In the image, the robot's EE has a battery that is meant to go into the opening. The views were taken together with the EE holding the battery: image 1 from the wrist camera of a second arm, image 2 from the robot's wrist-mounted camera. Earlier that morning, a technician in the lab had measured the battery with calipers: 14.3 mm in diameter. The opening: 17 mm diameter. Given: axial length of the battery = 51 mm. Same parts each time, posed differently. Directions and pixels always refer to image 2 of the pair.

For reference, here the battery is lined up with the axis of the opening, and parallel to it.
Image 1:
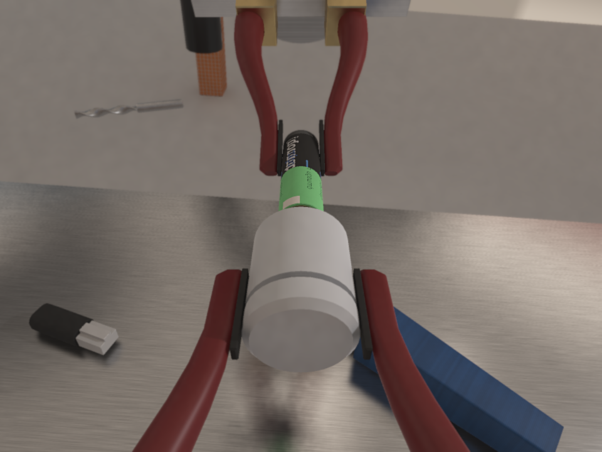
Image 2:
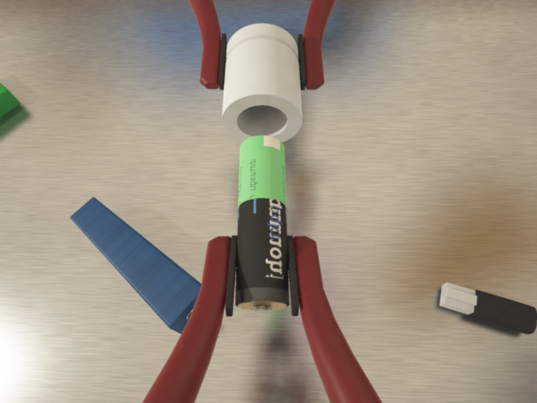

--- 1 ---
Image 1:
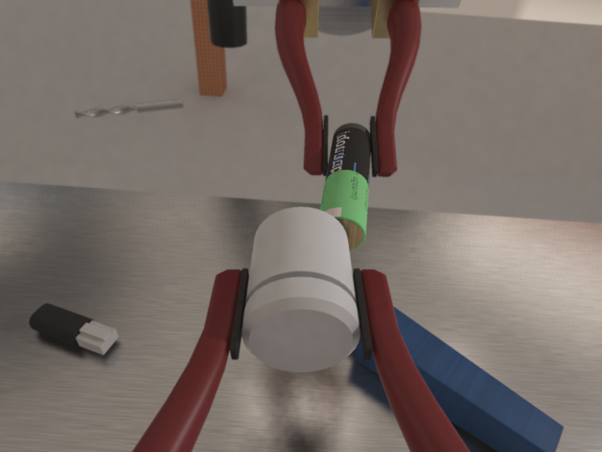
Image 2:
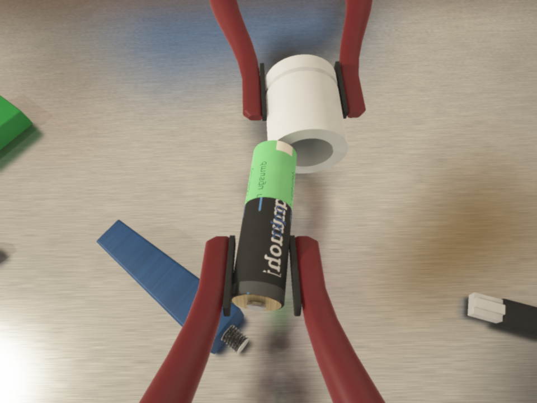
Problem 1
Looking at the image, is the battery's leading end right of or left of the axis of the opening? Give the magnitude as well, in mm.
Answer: Left, 10.9 mm
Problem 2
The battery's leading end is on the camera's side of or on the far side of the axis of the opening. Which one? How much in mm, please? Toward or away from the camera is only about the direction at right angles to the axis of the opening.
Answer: Camera's side, 3.6 mm
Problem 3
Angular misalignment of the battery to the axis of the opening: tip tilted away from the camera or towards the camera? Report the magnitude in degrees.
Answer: Away, 7 degrees
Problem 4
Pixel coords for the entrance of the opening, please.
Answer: (308, 153)
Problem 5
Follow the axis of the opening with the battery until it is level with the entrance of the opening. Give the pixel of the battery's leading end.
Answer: (275, 150)
